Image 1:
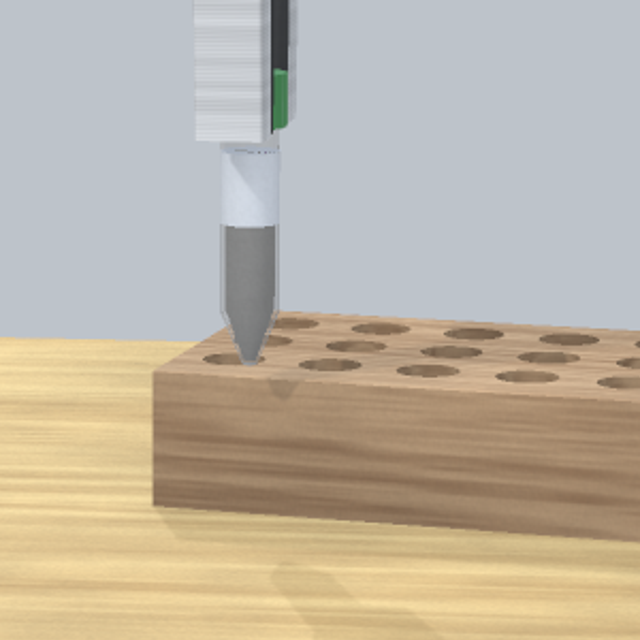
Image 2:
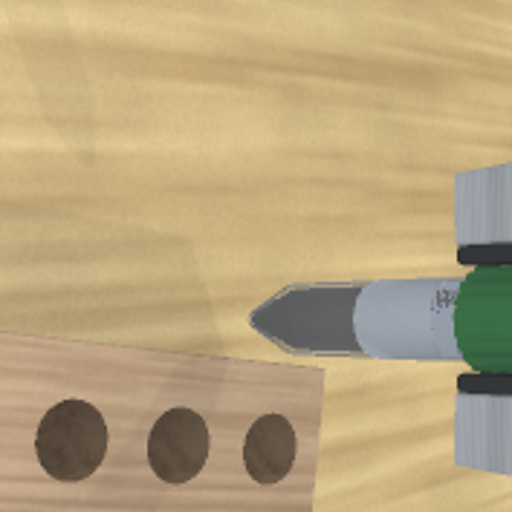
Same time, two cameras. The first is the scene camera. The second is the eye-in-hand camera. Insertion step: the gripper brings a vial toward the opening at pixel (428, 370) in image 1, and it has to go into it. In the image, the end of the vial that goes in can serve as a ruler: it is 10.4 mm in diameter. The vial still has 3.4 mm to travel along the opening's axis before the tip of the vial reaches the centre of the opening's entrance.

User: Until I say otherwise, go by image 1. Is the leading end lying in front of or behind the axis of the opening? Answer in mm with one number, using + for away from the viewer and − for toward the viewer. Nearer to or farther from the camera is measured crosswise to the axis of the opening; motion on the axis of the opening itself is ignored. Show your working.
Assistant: Image 1: leading end at (249, 364), opening at (428, 370)
Image 2: leading end at (254, 319), opening at (72, 440)
Let g be the gap along the axis, d the offset away from image 1's camera, and s the offset to the right in image 1
s ≈ -32.0 mm
In image 1 it looks 0.8 mm out along the axis: 0.98 g + 0.2 d + 0.01 s = 0.8
In image 2 it looks -23.4 mm across the axis (down is positive): 0.92 d + 0.39 s = -23.4
Solving: g = 3.6 mm, d = -11.9 mm
So: -11.9
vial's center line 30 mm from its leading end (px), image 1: (250, 195)
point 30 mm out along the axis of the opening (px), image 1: (431, 205)
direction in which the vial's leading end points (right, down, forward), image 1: [0.00, 0.96, 0.27]
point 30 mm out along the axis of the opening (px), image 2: (210, 468)
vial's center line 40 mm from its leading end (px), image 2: (470, 319)
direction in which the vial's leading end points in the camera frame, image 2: [-0.58, 0.00, 0.81]
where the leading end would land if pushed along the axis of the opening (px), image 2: (239, 319)
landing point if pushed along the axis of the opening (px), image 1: (249, 383)
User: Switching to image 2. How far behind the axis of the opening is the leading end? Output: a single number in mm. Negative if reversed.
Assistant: 28.0
